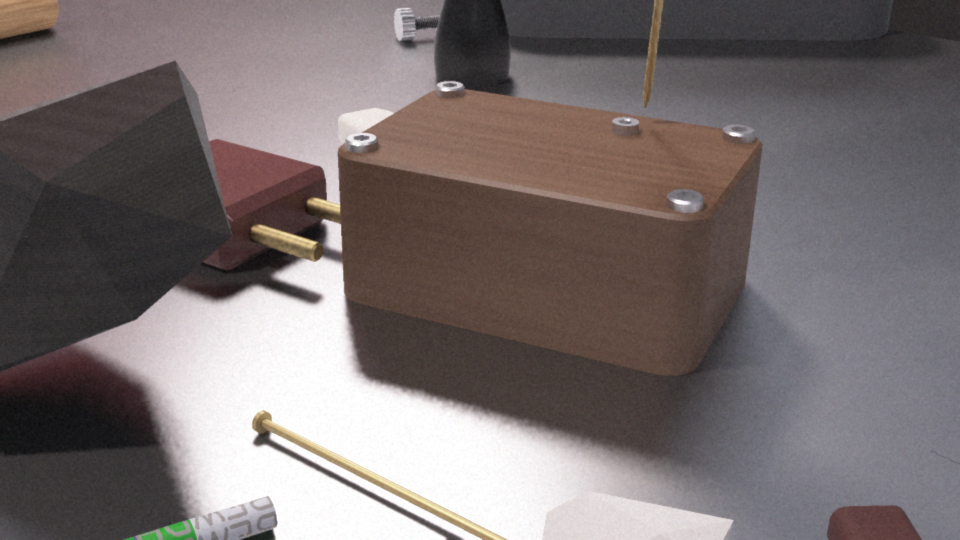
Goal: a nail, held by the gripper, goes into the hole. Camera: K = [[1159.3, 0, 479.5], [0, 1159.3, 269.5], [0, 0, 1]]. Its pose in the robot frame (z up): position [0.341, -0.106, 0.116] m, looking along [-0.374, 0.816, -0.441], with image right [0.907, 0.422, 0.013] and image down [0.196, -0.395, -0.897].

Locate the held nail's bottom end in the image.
(645, 107)
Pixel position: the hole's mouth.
(625, 121)
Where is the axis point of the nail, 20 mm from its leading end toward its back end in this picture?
(656, 19)
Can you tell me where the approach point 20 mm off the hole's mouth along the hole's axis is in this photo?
(632, 28)
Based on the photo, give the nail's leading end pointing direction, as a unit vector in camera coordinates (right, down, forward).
[-0.04, 0.84, 0.55]
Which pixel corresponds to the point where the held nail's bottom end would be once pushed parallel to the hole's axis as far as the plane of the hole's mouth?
(644, 113)
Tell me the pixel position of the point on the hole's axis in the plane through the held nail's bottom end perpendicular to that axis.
(626, 115)
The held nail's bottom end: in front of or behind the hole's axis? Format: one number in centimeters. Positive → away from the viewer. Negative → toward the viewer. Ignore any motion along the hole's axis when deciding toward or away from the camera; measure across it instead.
0.61
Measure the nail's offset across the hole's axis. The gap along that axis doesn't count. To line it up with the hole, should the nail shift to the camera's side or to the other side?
the camera's side
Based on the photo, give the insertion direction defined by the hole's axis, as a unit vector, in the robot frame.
[0.00, 0.00, -1.00]
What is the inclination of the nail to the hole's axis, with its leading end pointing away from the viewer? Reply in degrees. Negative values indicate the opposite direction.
6.8
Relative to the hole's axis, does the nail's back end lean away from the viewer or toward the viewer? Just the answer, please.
toward
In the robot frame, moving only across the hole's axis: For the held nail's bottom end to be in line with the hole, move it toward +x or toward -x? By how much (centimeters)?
-x, 0.20 cm
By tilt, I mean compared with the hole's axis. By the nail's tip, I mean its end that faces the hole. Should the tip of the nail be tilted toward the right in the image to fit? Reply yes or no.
yes
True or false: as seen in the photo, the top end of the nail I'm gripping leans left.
False
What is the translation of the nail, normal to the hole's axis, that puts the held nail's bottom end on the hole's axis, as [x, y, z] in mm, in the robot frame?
[-2.0, -7.0, 0.0]
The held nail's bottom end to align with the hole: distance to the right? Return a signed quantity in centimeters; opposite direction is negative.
-0.39
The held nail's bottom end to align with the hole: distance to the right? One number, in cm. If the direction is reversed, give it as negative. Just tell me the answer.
-0.39
